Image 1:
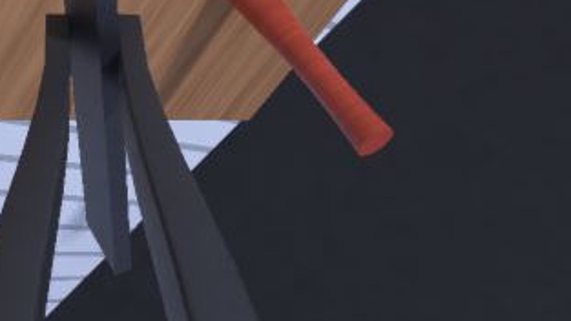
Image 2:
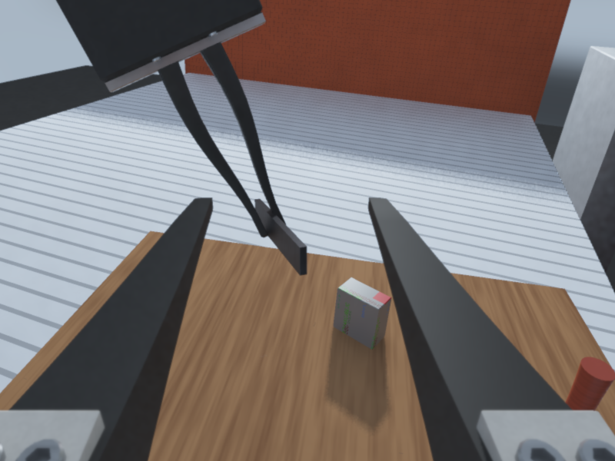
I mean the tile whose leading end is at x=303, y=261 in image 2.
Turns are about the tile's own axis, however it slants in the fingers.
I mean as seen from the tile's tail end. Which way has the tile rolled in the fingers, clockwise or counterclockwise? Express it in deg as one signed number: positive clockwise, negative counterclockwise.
-23
